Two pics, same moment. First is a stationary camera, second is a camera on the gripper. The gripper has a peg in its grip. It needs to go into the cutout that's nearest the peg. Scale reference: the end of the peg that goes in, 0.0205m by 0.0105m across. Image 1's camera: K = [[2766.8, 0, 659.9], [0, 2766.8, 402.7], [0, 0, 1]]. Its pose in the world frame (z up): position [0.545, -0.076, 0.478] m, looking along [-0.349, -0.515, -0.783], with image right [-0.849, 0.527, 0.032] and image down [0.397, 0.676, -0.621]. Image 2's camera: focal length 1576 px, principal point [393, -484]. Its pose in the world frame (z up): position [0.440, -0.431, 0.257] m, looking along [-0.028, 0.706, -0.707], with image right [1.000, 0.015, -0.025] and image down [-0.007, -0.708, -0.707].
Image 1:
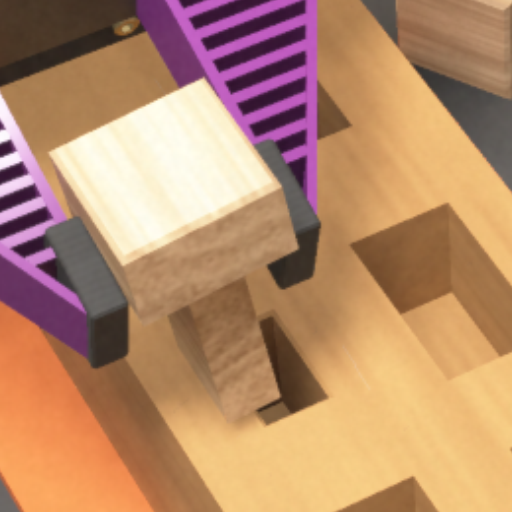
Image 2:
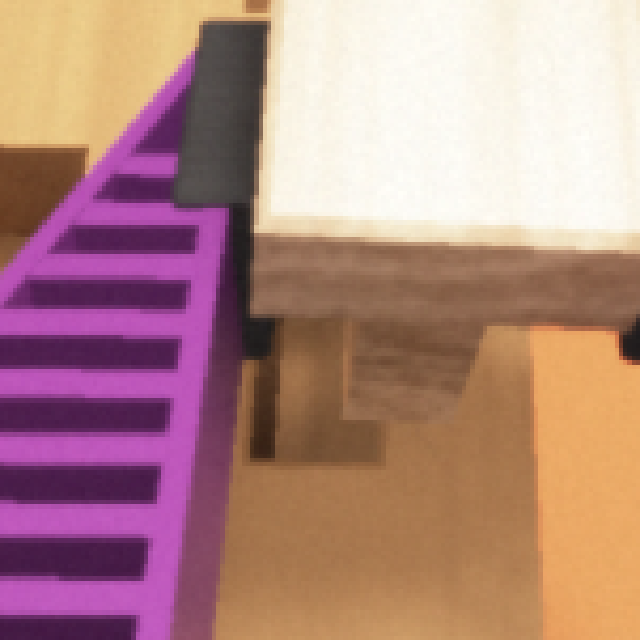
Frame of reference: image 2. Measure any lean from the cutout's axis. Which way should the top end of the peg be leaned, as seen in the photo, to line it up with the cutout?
Left
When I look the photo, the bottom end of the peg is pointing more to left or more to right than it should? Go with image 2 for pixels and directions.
left
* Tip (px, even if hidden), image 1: [229, 374]
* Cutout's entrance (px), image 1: [269, 367]
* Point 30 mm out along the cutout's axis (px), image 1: [255, 258]
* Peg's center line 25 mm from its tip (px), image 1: [202, 289]
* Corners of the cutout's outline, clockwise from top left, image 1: [210, 339], [272, 312], [328, 395], [266, 423]
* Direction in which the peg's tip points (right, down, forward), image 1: [0.06, 0.58, 0.82]
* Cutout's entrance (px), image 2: [319, 333]
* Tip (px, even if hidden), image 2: [397, 309]
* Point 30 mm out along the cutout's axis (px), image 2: [299, 218]
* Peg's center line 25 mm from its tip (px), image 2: [421, 212]
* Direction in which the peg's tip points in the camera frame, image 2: [-0.08, 0.70, 0.71]
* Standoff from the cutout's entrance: 4.1 mm
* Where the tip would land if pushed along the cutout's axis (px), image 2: [398, 323]
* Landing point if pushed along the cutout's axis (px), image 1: [231, 388]
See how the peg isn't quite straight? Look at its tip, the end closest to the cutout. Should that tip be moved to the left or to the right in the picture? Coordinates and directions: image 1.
Left
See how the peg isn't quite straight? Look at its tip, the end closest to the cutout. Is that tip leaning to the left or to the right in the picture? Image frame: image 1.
Right
